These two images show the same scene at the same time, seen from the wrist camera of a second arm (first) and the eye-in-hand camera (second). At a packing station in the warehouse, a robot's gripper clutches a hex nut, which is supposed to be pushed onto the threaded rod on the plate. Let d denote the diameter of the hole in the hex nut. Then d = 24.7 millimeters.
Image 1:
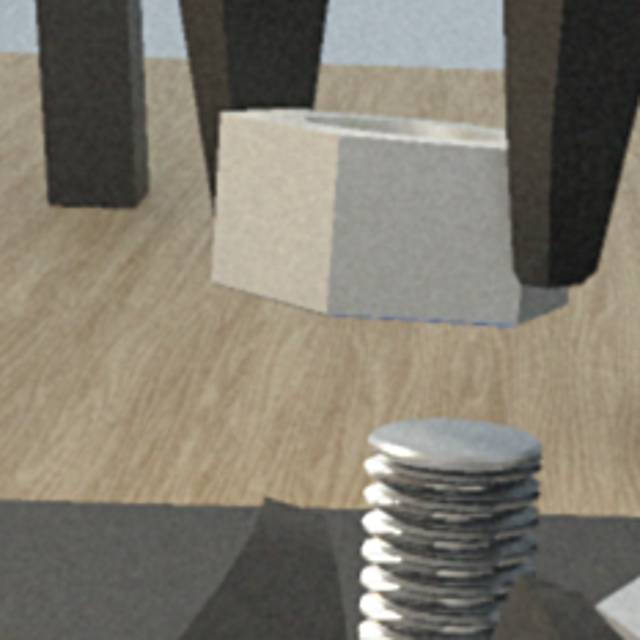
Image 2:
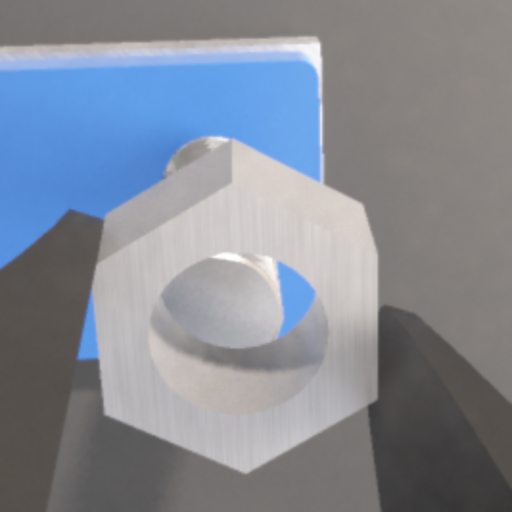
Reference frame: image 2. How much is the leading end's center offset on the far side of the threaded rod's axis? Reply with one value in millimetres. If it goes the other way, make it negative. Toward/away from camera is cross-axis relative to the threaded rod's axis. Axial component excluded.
-16
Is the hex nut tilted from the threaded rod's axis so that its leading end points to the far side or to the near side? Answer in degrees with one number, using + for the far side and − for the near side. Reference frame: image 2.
-1
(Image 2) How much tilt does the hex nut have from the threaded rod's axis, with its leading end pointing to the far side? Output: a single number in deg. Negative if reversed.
-1
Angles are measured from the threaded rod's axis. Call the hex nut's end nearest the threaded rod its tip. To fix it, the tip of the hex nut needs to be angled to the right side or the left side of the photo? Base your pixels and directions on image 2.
It needs to be angled to the left side.
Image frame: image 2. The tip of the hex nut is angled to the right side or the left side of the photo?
It is angled to the right side.
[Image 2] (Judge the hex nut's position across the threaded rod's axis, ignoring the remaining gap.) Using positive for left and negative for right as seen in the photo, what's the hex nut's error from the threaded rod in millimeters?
-4 mm
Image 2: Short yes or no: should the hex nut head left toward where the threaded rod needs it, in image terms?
Yes
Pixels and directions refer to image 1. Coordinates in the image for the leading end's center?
(394, 295)
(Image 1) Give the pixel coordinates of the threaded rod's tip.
(456, 437)
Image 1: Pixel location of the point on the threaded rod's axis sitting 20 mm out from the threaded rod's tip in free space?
(464, 287)
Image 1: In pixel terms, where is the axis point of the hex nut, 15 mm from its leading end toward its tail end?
(403, 173)
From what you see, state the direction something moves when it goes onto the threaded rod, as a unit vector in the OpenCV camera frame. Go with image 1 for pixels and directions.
[-0.07, 0.96, 0.25]
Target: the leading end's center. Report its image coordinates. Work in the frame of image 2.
(238, 276)
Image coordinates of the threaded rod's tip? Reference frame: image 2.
(216, 315)
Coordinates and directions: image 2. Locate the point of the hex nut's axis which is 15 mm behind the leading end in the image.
(239, 319)
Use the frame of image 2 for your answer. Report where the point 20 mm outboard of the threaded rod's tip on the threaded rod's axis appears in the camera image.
(218, 367)
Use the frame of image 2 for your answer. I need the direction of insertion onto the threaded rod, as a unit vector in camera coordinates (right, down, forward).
[-0.12, -0.35, 0.93]
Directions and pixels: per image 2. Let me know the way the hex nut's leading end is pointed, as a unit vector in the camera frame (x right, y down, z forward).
[-0.10, -0.37, 0.92]
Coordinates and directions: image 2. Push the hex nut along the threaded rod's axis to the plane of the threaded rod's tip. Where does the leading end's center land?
(235, 230)
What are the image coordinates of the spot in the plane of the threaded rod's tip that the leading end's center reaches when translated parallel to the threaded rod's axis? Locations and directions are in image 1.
(386, 457)
